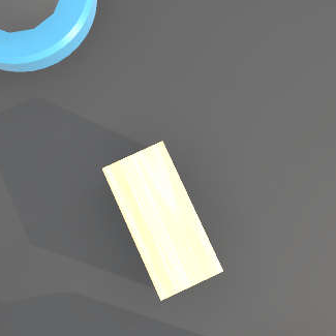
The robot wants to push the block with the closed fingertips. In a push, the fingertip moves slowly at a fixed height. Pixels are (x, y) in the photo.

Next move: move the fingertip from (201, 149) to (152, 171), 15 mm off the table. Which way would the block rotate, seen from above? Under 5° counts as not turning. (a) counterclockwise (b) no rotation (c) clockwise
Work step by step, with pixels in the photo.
In the photo, it goes mostly left.
The center of mass is at (161, 219).
The push's line passes above the center of mass.
Pushing left, above the center of mass, turns it counterclockwise.
Answer: a
